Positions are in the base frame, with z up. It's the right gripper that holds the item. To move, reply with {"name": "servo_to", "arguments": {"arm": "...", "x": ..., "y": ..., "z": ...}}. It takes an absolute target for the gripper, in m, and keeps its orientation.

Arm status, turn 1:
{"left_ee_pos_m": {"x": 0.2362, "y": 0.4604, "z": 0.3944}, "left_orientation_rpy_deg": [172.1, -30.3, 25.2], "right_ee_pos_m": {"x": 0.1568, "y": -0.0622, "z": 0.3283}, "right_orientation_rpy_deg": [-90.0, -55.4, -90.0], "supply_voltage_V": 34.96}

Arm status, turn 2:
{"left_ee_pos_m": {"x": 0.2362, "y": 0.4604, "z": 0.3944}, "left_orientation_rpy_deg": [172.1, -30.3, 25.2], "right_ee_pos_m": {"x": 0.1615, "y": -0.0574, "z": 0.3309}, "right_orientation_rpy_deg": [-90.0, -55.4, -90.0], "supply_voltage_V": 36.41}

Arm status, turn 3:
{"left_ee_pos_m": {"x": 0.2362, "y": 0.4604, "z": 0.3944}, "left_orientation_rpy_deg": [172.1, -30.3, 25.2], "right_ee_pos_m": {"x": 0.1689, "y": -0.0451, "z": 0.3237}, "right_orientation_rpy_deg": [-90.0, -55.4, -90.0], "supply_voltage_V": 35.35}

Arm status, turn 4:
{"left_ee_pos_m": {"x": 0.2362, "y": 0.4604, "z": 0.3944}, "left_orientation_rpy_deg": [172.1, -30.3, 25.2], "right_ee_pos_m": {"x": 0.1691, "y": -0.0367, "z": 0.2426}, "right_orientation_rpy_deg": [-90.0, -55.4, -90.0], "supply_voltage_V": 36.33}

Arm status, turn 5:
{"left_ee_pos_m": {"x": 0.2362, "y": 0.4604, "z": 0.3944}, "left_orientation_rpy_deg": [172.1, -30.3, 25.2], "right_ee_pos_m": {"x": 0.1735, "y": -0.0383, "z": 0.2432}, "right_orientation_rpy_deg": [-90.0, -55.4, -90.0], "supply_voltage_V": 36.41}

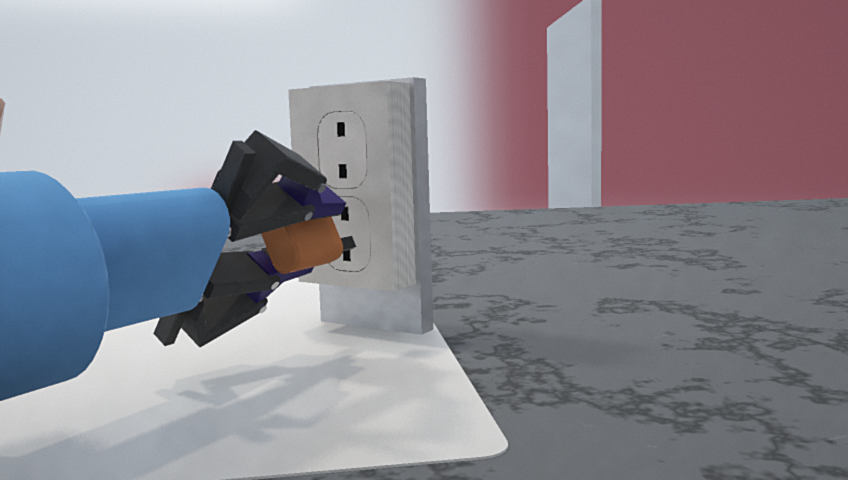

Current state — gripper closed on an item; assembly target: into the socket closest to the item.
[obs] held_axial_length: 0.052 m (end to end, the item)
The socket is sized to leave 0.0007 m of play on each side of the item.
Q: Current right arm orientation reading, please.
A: [-90.0, -55.4, -90.0]
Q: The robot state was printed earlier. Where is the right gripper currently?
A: {"x": 0.1735, "y": -0.0383, "z": 0.2432}
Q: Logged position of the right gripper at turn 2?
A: {"x": 0.1615, "y": -0.0574, "z": 0.3309}
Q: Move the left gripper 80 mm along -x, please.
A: {"name": "servo_to", "arguments": {"arm": "left", "x": 0.1562, "y": 0.4604, "z": 0.3944}}
